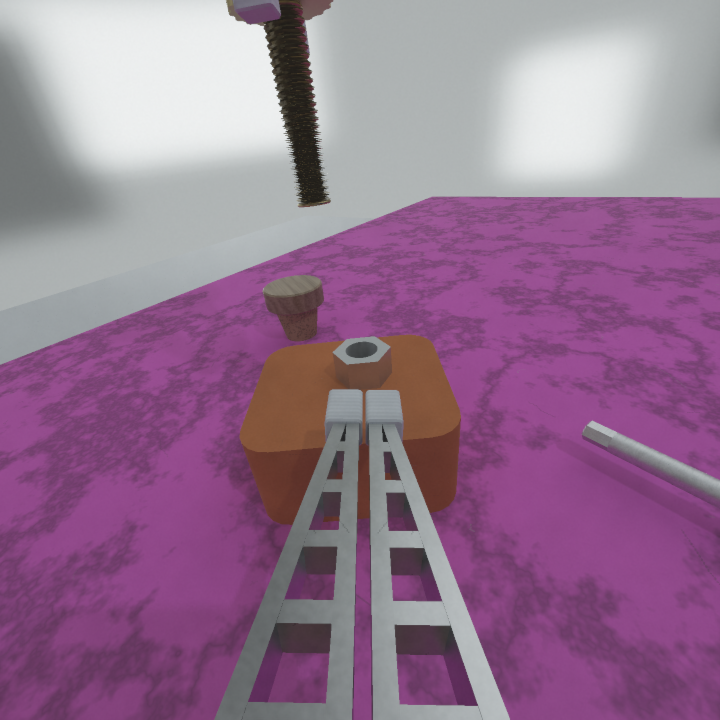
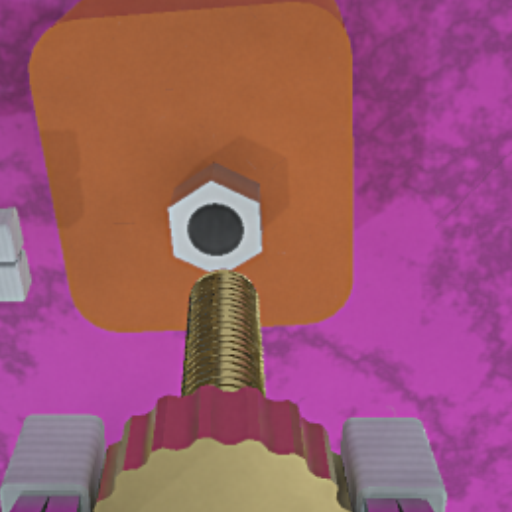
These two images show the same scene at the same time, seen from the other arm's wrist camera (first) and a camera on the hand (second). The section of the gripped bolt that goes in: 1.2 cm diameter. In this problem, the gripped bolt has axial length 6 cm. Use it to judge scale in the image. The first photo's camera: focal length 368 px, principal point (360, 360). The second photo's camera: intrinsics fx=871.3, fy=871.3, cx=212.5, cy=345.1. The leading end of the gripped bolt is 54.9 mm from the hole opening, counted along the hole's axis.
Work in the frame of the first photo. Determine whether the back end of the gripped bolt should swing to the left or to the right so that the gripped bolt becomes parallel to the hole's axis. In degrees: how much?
1.2 deg right
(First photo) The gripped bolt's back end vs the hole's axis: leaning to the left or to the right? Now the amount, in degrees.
1.2 deg left
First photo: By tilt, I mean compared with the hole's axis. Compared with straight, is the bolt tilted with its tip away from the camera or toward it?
It's tilted with its tip toward the camera.
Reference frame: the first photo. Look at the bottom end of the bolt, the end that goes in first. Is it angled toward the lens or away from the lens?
toward
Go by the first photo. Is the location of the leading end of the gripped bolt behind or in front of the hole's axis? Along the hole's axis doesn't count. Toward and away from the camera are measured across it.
behind
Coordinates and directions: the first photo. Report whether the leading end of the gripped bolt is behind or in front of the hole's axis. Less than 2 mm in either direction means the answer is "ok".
behind
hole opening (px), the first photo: (361, 349)
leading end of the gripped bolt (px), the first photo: (314, 204)
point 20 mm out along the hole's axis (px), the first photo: (356, 303)
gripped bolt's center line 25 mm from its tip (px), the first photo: (299, 117)
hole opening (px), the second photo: (215, 230)
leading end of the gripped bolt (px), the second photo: (223, 299)
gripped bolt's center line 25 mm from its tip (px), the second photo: (223, 377)
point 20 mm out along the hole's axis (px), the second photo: (209, 268)
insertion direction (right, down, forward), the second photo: [0.06, -0.51, 0.86]
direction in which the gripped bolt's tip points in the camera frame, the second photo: [0.01, -0.49, 0.87]
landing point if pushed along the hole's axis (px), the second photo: (236, 184)
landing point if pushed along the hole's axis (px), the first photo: (335, 345)
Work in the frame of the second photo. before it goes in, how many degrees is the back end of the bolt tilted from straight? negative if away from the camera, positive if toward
+2.0°
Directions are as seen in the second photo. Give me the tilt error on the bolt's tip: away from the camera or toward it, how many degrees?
Away from the camera, 2.0°
